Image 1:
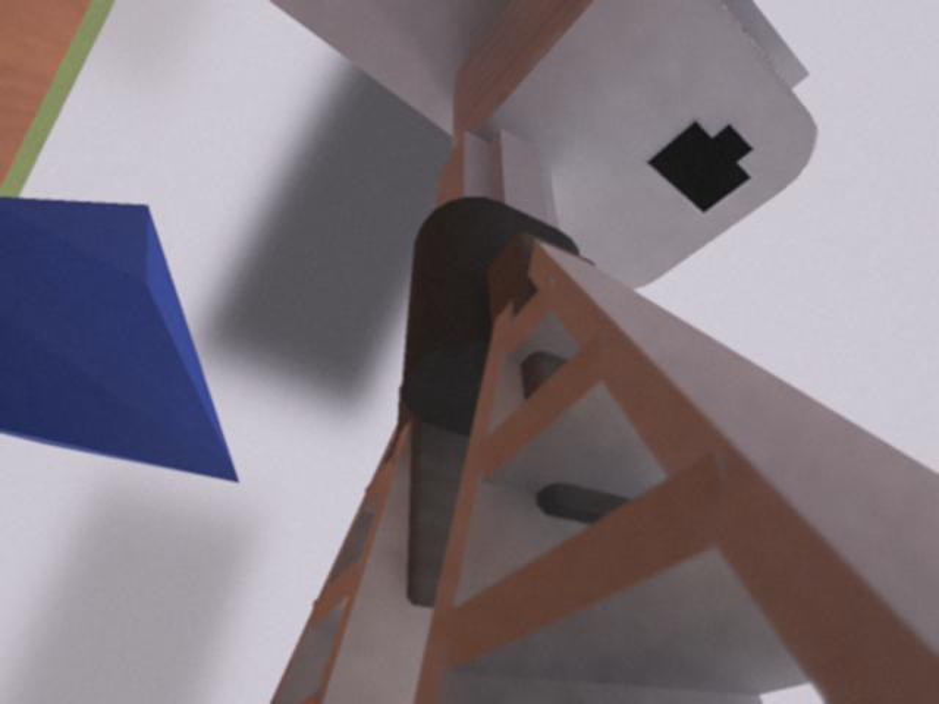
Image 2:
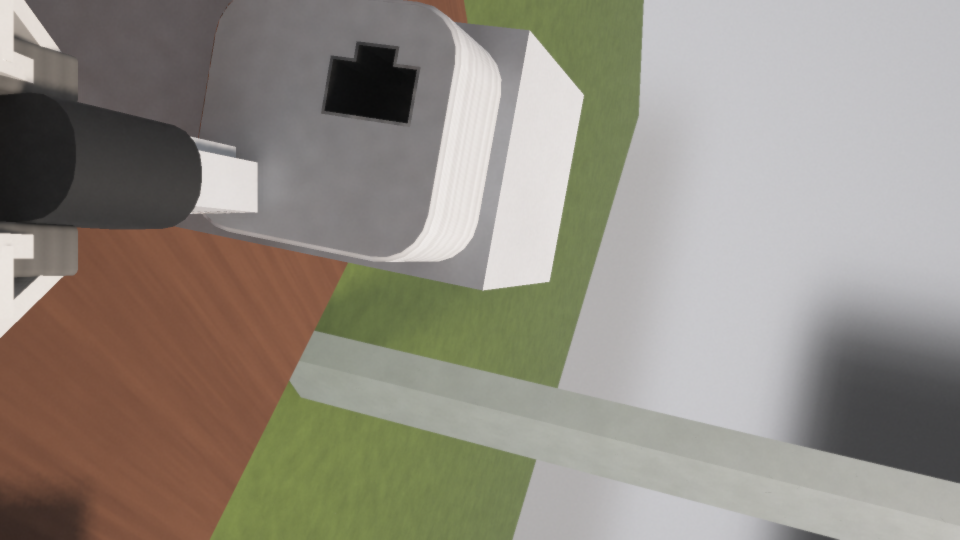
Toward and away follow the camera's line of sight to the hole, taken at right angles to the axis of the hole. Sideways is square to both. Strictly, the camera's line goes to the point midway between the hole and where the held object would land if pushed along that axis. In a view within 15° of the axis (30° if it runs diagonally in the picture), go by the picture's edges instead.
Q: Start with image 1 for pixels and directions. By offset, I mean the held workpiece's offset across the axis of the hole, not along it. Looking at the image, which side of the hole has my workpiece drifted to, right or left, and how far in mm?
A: Left, 23 mm
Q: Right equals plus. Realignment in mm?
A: 23 mm
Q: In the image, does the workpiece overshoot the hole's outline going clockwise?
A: No.
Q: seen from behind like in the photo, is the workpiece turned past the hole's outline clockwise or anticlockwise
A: anticlockwise
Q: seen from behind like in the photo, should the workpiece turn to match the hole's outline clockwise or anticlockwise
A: clockwise
